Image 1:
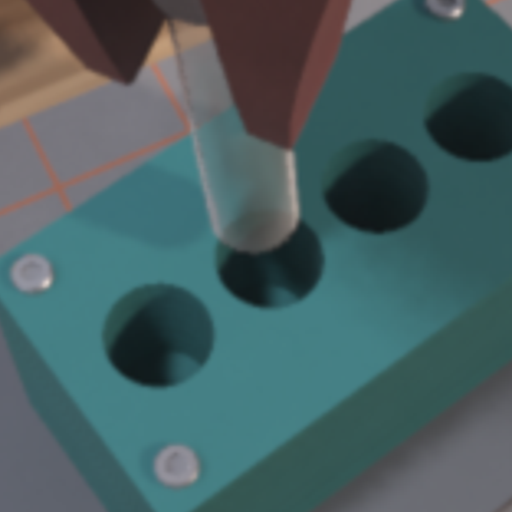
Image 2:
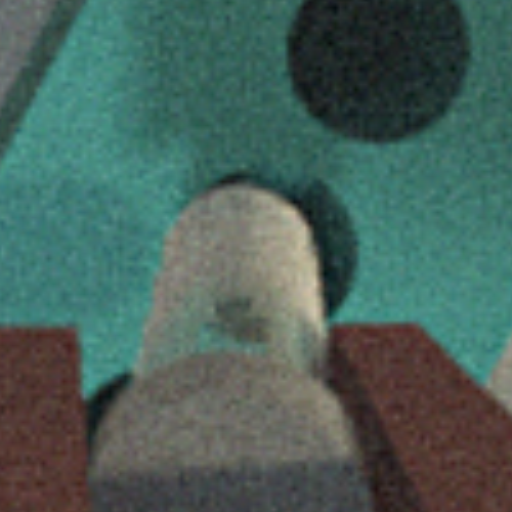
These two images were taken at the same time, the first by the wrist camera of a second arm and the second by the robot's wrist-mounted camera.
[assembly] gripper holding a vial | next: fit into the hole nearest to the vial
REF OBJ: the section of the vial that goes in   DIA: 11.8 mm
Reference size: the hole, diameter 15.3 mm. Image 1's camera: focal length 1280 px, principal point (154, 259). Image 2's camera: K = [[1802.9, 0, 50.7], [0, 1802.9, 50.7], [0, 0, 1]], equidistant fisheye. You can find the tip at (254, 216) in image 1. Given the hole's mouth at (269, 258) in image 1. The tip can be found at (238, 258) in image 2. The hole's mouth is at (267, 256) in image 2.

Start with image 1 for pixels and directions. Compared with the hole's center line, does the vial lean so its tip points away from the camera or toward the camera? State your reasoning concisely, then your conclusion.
If it were straight, the vial would be seen about 28° from end-on
It's seen about 30° from end-on
Its rear end leans 30 - 28 = 2° away from the camera, so its tip points toward the camera
Answer: Toward
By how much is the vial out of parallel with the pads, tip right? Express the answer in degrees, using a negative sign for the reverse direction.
6
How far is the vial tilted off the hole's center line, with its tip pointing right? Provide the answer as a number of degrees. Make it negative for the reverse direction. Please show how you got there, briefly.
Tip at (254, 216)
20 mm back along its center line: (241, 134)
If it were straight, that would be at (259, 139)
The difference has a component of 18.3 px left
At about 8.31 px/mm, that's 18.3 / 8.31 = 2.2 mm
Its rear end leans asin(2.2 / 20) = 6° that way, so its tip points right
Answer: 6
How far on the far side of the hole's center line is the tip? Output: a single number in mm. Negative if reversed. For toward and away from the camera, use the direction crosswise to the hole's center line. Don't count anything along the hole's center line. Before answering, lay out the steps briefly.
Image 1: tip at (254, 216), hole at (269, 258)
Image 2: tip at (238, 258), hole at (267, 256)
Let g be the gap along the axis, d the offset away from image 1's camera, and s the offset to the right in image 1
s ≈ -2.4 mm
In image 1 it looks 5.4 mm out along the axis: 0.44 g + 0.9 d + 0.01 s = 5.4
In image 2 it looks -0.9 mm out along the axis: 0.25 g - 0.96 d + 0.14 s = -0.9
Solving: g = 7.3 mm, d = 2.5 mm
Answer: 2.5
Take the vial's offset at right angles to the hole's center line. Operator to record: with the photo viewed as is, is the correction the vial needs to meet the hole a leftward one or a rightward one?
Rightward
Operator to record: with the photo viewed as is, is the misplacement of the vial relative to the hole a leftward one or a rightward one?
Leftward
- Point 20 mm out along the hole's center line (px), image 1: (275, 188)
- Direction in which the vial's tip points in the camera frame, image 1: [0.15, 0.47, 0.87]
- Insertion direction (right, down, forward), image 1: [0.04, 0.43, 0.90]
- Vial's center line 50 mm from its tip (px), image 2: (226, 485)
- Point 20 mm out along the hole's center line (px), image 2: (300, 317)
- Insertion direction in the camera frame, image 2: [0.00, -0.11, 0.99]
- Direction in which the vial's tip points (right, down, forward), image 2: [0.11, -0.12, 0.99]
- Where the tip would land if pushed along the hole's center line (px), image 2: (229, 239)
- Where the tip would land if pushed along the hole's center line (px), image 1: (253, 241)
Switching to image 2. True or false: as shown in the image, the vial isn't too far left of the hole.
False
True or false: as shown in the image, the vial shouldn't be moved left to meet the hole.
True
